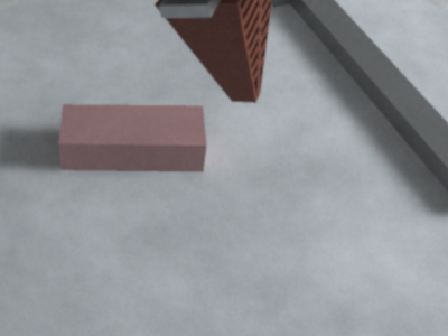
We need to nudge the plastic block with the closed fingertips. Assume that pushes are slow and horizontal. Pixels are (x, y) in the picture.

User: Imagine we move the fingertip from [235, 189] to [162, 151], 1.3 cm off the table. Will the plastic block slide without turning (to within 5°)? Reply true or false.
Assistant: false
